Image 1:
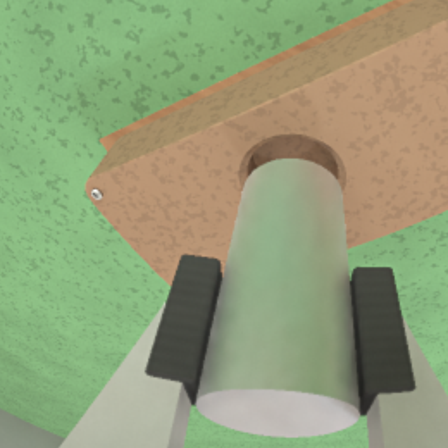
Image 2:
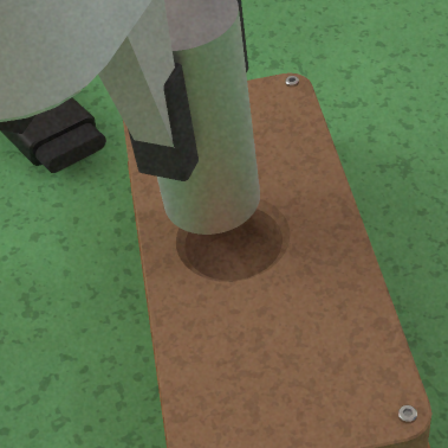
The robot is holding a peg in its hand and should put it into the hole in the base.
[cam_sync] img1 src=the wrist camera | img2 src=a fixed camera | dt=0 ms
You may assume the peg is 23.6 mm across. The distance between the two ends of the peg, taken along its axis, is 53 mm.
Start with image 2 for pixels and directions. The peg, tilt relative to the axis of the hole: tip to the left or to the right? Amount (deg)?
0 degrees
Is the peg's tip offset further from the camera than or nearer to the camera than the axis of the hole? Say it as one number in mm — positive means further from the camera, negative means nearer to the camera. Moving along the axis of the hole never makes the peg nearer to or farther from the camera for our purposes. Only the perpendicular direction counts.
+2
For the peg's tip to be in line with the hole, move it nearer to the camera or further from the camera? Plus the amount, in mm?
Nearer, 2 mm
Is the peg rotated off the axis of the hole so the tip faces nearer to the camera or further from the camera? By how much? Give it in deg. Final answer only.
Further, 1 degree
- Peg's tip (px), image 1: (292, 198)
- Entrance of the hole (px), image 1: (292, 179)
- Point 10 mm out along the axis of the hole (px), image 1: (291, 203)
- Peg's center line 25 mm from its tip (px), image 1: (286, 281)
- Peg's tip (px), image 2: (211, 197)
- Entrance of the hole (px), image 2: (232, 236)
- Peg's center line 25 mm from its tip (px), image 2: (198, 120)
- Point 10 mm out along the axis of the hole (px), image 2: (228, 209)
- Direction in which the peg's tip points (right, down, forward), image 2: [0.11, 0.63, 0.77]
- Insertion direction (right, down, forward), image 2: [0.11, 0.64, 0.76]
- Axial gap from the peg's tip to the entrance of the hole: 13 mm
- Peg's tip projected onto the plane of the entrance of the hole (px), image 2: (217, 232)
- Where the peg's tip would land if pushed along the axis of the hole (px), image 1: (294, 167)
